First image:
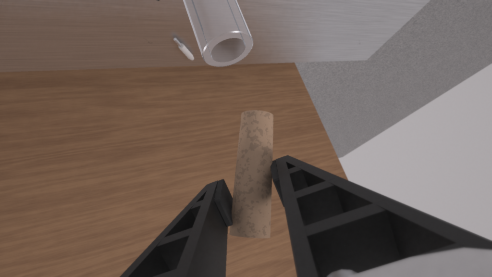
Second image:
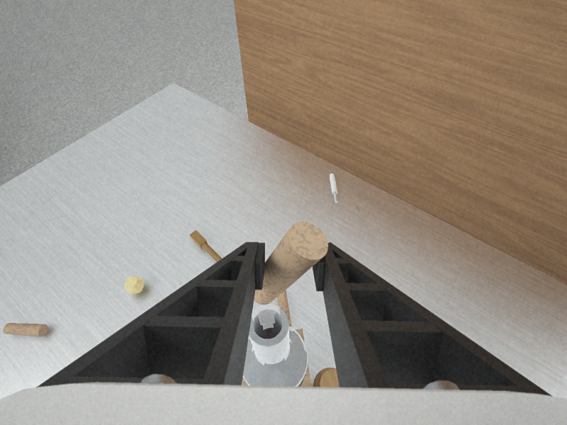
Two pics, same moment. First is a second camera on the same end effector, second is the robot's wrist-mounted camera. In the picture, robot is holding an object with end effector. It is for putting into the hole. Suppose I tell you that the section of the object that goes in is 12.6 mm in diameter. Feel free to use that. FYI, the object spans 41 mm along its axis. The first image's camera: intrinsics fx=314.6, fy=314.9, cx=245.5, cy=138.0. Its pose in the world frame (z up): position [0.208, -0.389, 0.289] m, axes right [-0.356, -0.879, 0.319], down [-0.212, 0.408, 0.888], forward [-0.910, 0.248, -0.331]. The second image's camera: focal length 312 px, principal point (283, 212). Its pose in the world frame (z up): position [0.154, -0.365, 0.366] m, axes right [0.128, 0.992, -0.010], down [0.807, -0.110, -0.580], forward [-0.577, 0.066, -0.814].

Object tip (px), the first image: (257, 115)
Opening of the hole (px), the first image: (228, 50)
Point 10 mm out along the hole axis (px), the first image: (236, 73)
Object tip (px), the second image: (262, 290)
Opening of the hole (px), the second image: (267, 323)
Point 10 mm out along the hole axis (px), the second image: (266, 317)
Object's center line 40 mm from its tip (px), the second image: (306, 241)
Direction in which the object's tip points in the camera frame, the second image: [-0.39, 0.56, 0.73]
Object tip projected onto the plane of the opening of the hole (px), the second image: (265, 311)
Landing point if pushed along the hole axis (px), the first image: (235, 57)
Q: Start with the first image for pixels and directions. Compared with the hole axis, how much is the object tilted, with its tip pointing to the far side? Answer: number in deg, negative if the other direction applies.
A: -4
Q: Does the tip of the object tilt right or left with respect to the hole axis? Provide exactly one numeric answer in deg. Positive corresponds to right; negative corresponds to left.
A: 23
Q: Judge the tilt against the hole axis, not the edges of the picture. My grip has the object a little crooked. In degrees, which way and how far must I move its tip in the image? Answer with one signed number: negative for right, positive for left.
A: 23°
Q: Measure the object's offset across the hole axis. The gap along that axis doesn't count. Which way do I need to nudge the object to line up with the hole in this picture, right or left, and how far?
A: Left, 1 mm
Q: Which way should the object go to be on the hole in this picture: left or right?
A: left
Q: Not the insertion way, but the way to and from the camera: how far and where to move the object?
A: 6 mm closer to the camera
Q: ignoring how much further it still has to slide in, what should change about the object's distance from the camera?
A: make it closer
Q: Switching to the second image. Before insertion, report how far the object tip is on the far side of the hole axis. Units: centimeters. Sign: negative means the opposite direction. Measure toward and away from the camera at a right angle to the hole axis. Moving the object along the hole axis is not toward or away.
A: 0.6
